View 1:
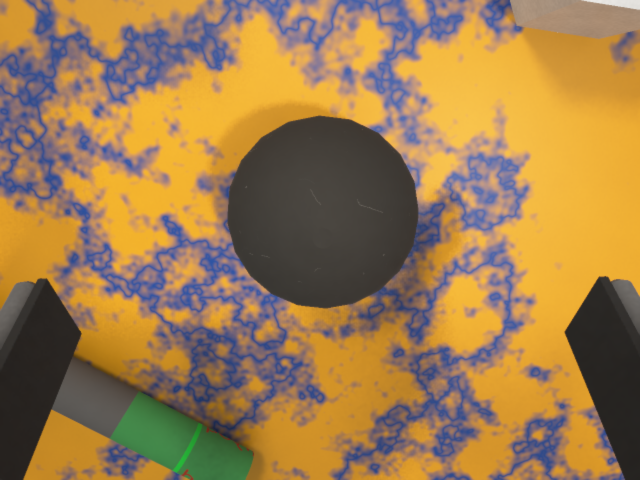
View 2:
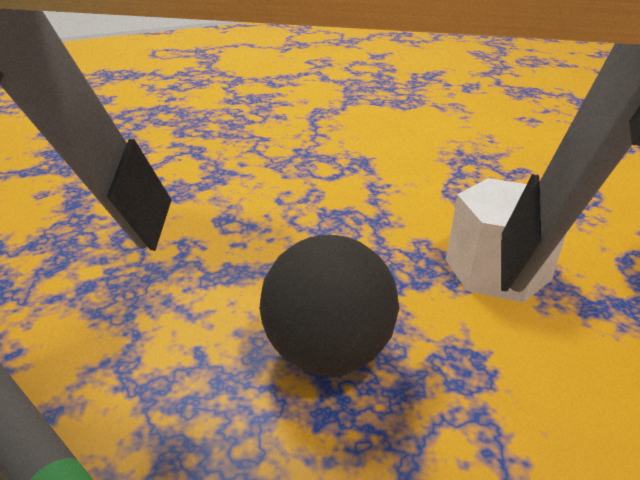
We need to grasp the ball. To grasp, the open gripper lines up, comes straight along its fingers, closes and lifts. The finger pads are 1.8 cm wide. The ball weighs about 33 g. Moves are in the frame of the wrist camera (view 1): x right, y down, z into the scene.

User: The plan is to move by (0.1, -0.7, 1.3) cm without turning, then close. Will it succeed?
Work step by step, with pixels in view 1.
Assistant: Open fingertips: (101, 268) and (554, 266)
Their height above the table: 4.2 cm
Way in: clear.
The fingers overlap it by 0.3 cm from their tips.
They meet a corner or a slope.
That's too steep for friction to hold.
Answer: No

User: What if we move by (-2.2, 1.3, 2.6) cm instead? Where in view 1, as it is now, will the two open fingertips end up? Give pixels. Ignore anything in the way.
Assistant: (32, 345) and (432, 344)

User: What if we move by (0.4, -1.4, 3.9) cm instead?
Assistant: (154, 235) and (516, 233)

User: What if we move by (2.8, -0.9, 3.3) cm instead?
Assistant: (239, 254) and (619, 253)

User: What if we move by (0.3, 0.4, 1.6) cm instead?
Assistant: (117, 316) and (556, 314)
